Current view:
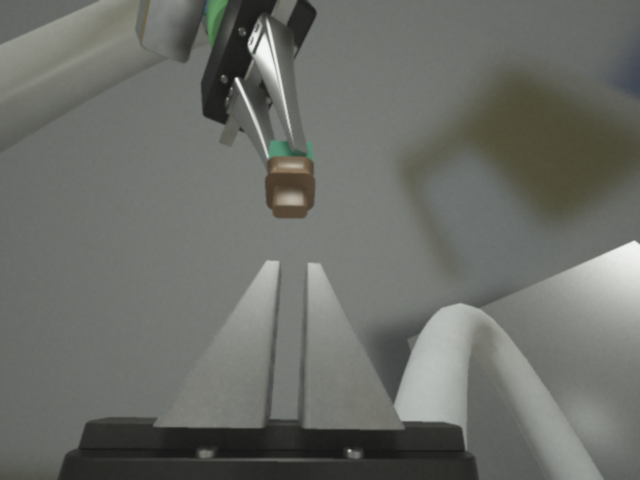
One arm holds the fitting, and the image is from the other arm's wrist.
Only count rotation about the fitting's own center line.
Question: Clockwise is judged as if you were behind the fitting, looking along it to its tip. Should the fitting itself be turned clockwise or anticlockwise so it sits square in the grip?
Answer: Anticlockwise
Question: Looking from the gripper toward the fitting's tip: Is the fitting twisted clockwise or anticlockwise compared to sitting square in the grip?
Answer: Clockwise
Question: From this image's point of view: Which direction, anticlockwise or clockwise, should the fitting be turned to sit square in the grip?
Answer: Clockwise
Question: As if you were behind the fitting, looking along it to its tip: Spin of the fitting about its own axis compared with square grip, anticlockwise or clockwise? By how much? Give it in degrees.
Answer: Clockwise, 28 degrees
